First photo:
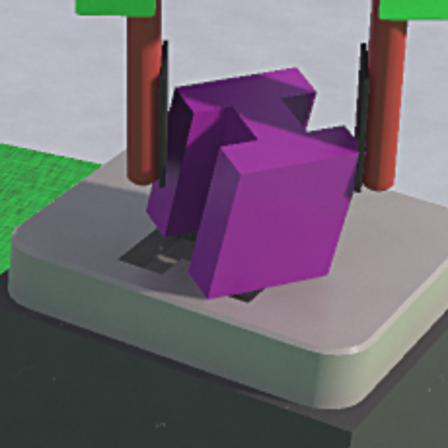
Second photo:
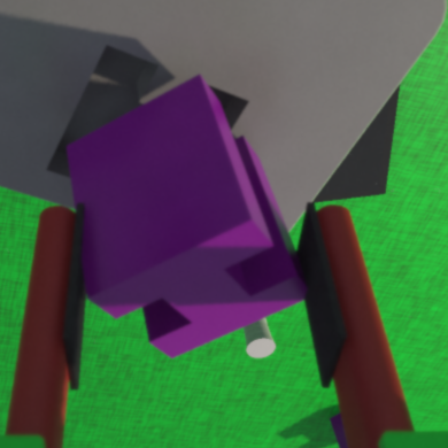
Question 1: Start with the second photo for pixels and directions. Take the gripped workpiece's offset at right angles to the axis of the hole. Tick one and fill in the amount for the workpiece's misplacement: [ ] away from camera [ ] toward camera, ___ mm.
Away from camera, 2.5 mm
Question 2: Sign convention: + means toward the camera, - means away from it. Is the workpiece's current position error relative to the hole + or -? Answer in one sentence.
The error is -.
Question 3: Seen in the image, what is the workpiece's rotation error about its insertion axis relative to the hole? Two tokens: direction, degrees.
clockwise 34
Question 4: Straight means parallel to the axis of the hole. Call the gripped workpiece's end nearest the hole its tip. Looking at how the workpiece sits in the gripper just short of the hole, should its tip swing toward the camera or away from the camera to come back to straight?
Its tip should swing 12° away from the camera.
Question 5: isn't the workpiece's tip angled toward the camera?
yes
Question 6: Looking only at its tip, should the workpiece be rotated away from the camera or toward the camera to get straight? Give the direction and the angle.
Away from the camera, 12°
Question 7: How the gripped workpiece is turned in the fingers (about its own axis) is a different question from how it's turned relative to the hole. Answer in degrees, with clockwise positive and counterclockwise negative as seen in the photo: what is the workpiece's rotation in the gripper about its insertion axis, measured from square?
-29°
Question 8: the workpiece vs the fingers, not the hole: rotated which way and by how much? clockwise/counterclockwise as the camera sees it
counterclockwise, 29°
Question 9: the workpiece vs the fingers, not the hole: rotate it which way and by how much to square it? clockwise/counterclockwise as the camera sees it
clockwise, 29°
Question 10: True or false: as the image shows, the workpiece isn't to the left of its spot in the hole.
True
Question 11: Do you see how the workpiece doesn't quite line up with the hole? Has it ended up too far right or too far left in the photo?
It's ended up too far right.
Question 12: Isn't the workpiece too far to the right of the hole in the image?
Yes
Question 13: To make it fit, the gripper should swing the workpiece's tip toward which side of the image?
Right
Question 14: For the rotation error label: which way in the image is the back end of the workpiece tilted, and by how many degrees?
Right, 4°
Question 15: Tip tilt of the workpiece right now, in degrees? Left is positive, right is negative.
+4°
